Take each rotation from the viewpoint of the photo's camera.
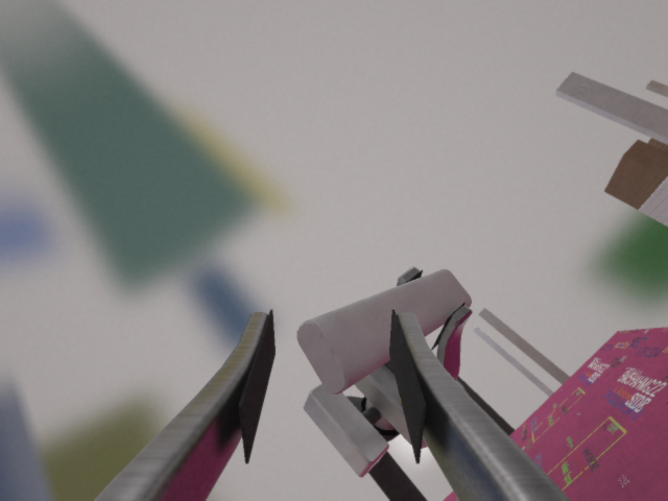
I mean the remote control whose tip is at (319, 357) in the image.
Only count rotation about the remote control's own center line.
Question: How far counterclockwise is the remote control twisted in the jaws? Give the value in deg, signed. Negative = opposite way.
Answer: -16.4
